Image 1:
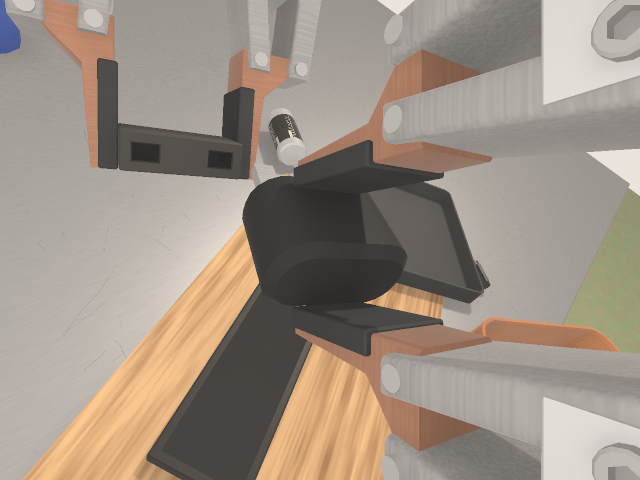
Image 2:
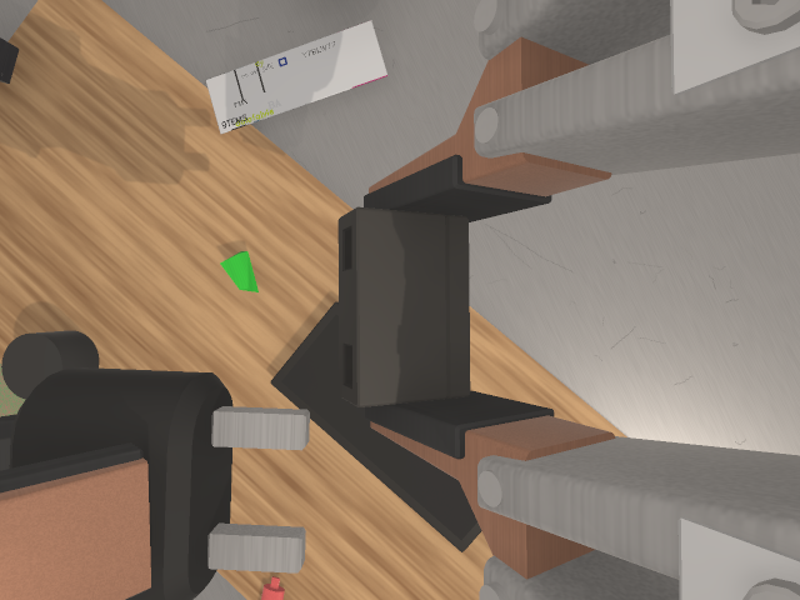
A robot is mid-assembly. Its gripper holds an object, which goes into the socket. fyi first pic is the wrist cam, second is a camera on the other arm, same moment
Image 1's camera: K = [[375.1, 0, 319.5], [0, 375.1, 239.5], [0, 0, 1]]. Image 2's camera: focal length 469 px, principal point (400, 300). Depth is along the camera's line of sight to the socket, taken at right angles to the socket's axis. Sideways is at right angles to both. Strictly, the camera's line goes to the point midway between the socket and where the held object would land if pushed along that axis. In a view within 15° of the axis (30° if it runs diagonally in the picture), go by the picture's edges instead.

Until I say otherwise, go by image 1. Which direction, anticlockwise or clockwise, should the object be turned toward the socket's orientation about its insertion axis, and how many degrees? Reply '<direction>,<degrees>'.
anticlockwise,1.7
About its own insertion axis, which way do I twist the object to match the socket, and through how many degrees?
Counterclockwise, through 1.7 degrees.
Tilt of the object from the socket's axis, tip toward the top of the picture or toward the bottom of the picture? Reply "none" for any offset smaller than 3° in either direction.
Up
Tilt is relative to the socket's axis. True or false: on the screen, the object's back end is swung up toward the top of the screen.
False
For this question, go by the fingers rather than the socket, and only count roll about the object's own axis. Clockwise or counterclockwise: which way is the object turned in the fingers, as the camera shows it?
clockwise
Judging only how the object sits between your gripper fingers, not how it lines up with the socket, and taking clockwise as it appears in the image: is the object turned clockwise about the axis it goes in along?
Yes
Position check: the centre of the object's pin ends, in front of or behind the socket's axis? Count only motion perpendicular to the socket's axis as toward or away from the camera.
Behind
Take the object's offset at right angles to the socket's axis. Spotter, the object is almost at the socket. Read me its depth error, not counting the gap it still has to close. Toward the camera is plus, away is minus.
-30.8 mm
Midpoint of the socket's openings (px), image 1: (184, 156)
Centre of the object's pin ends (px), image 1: (292, 172)
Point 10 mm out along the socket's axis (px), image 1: (190, 161)
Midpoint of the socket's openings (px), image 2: (347, 307)
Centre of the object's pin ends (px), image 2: (305, 489)
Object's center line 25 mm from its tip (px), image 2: (170, 483)
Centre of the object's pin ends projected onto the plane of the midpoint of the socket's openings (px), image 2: (346, 482)
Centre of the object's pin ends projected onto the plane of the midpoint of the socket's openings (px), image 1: (283, 168)
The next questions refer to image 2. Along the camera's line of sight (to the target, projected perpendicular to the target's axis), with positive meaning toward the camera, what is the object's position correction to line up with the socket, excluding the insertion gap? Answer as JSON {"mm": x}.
{"mm": 7.2}
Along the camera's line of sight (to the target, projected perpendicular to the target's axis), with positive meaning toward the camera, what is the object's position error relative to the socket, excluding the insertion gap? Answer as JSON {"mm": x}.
{"mm": -7.2}
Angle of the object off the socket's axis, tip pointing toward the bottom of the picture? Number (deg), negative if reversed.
7.2
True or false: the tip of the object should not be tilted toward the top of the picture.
False
